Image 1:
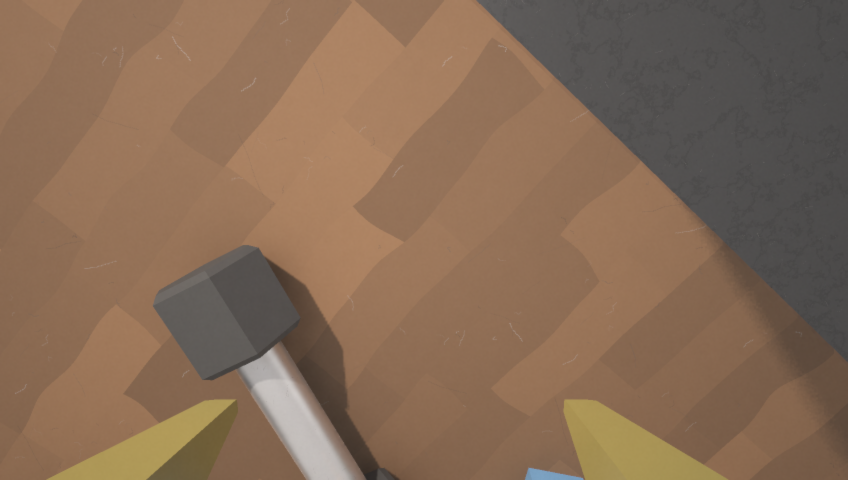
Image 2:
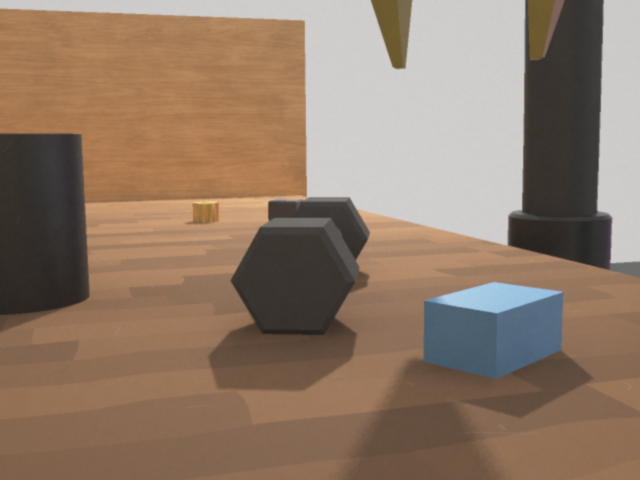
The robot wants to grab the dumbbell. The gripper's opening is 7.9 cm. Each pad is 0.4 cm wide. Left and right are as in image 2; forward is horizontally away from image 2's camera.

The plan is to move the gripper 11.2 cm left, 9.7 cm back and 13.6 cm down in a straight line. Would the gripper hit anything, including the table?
Yes.
